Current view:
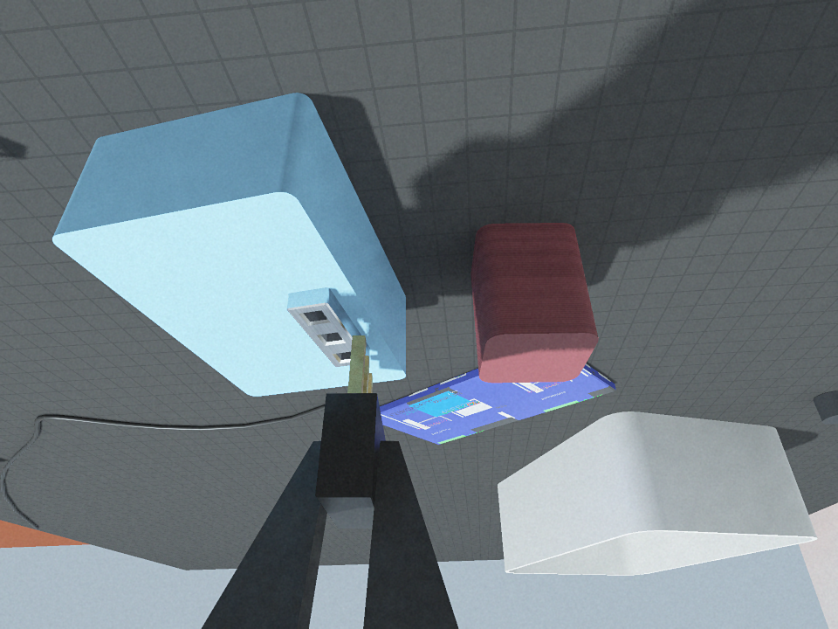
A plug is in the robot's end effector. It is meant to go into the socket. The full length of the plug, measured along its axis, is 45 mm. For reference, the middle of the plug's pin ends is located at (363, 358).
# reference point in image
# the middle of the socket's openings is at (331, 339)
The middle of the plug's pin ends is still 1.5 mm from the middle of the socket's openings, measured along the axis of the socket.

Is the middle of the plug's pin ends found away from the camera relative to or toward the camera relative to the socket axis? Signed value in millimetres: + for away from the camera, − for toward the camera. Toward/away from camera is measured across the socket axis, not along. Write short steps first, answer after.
Leading end at (363, 358), socket at (331, 339)
Gap along the axis ≈ 1.5 mm
Pushed straight in, it lands at (363, 353)
Its miss has a component of 13.0 px away from the camera
Scale that way ≈ 1.6 px/mm
Offset = 13.0 / 1.6 = 8.1 mm
Final answer: +8.1
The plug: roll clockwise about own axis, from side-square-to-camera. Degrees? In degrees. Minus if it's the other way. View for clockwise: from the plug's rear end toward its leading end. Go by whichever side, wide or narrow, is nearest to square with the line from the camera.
-7
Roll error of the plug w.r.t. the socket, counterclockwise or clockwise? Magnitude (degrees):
clockwise, 13°
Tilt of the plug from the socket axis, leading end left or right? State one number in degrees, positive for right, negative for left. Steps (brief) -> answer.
Leading end at (363, 358)
30 mm back along its center line: (356, 456)
If it were straight, that would be at (358, 456)
The difference has a component of 2.4 px left
At about 3.68 px/mm, that's 2.4 / 3.68 = 0.7 mm
Its rear end leans asin(0.7 / 30) = 1° that way, so its leading end points right
Final answer: +1
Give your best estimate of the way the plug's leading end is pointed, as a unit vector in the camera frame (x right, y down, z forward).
[0.00, -0.85, 0.53]
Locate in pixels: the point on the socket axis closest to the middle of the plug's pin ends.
(331, 343)
